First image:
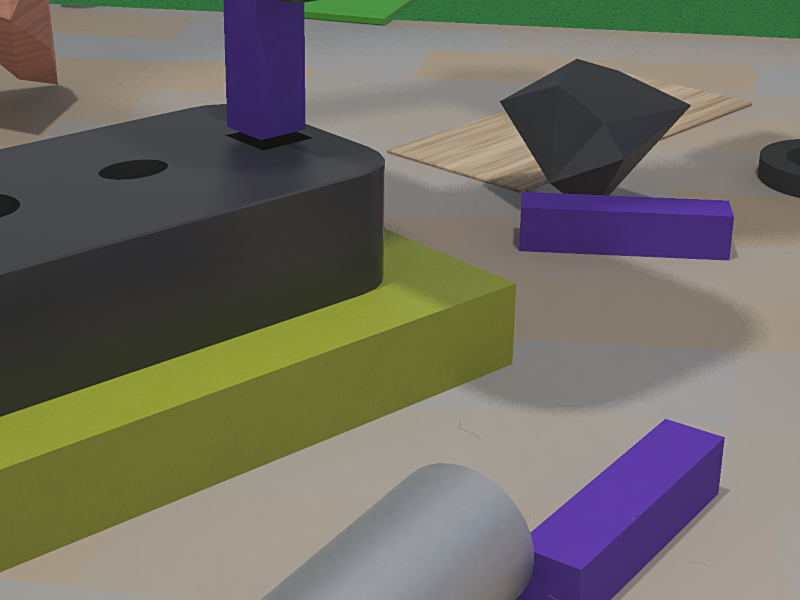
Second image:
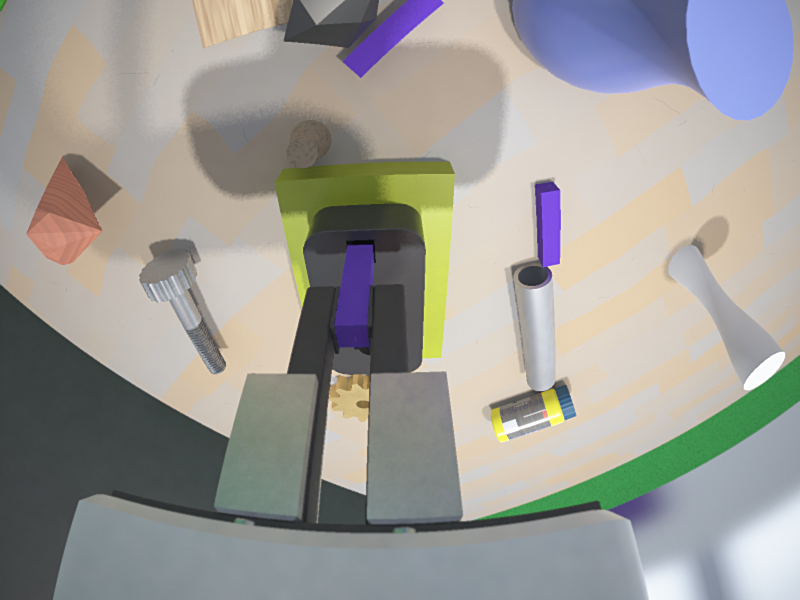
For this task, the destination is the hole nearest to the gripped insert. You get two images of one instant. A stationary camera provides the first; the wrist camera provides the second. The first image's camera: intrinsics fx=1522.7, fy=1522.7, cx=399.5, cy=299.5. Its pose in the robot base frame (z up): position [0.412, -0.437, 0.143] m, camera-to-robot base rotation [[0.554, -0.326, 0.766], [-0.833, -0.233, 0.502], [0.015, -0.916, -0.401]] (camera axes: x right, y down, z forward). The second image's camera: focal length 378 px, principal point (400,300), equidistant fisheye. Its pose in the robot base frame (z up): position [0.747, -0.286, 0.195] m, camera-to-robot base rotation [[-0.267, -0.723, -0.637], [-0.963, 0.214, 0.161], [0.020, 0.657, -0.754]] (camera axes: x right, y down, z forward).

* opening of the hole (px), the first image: (269,136)
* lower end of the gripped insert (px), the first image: (266,128)
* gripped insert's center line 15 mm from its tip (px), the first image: (264,58)
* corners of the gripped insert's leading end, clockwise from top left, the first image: (227,126), (271,116), (305,129), (260,139)
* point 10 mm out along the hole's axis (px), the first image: (268,90)
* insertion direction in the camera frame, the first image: [-0.01, 0.92, 0.40]
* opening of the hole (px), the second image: (361,251)
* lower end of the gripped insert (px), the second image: (361,255)
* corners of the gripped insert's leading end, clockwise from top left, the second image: (347,245), (372,244), (374,265), (349,266)
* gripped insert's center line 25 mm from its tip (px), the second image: (357,289)
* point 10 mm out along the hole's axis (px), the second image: (359,264)
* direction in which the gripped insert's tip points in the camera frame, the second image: [-0.02, -0.65, 0.76]
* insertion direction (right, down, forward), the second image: [-0.02, -0.66, 0.75]
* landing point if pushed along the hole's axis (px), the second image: (361,253)
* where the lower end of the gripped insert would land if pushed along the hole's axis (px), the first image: (266,137)

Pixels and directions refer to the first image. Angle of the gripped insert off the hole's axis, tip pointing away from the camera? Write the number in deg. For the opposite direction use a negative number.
0

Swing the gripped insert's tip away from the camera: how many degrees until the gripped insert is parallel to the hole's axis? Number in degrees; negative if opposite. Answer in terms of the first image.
0

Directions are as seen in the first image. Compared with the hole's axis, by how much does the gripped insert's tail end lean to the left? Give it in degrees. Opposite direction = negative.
0

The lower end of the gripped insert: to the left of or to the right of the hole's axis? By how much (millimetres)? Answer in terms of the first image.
0.6 mm left

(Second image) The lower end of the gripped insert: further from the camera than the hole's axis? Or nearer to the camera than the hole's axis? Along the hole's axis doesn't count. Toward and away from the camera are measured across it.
further
